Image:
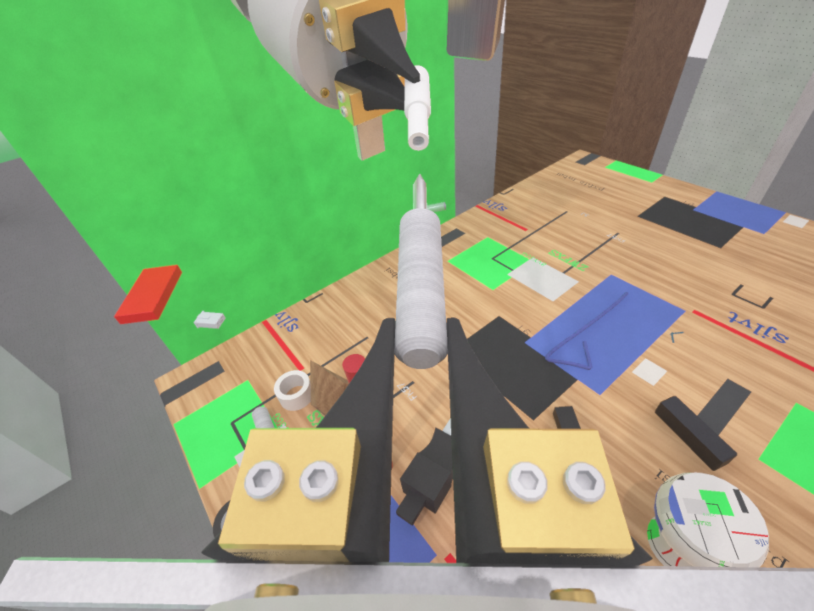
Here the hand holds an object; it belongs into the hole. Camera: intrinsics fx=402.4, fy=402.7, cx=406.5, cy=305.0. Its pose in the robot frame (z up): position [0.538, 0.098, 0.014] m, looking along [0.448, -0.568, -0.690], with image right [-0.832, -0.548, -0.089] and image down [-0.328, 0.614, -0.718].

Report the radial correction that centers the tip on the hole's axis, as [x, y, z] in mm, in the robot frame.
[0.5, -0.4, -2.4]
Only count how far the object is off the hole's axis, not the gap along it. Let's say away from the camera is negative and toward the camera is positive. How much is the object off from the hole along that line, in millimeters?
+2 mm
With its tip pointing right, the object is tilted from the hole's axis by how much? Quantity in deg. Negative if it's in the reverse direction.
+1
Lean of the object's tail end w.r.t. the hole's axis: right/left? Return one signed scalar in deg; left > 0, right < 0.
+1
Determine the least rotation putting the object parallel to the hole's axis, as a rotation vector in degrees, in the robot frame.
[-7, -5, 0]
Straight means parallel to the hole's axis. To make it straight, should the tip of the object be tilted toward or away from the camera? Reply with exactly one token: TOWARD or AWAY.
TOWARD
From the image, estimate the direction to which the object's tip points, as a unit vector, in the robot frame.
[0.53, -0.85, 0.09]
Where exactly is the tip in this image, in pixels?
(419, 174)
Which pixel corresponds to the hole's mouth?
(418, 141)
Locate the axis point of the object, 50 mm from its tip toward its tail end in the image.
(420, 271)
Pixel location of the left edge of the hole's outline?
(412, 141)
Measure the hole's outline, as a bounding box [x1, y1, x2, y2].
[412, 136, 424, 147]
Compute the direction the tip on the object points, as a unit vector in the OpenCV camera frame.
[0.02, -0.75, 0.66]
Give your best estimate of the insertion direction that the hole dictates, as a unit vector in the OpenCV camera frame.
[0.00, -0.84, 0.54]
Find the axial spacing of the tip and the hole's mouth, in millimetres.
23 mm
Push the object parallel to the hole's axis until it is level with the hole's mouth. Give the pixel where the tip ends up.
(418, 136)
